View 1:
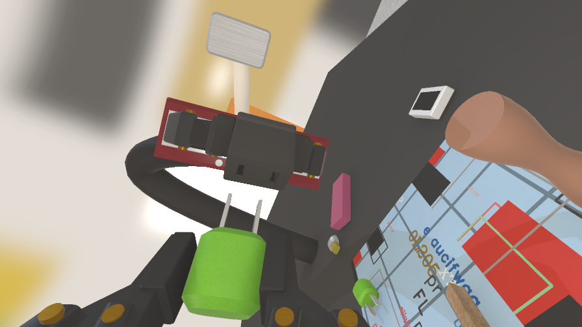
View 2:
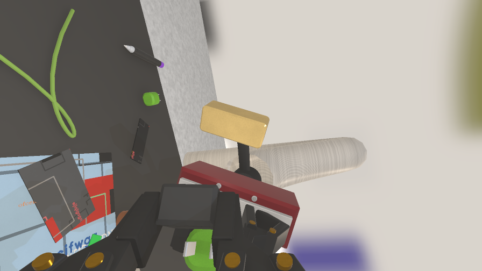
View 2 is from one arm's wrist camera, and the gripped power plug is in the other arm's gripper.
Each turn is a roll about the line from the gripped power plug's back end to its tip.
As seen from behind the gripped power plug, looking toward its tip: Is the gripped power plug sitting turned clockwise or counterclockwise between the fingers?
Clockwise
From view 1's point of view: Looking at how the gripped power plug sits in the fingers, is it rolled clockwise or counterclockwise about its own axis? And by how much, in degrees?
Clockwise, 15°
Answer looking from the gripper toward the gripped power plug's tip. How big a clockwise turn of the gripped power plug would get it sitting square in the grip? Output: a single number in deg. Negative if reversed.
-15
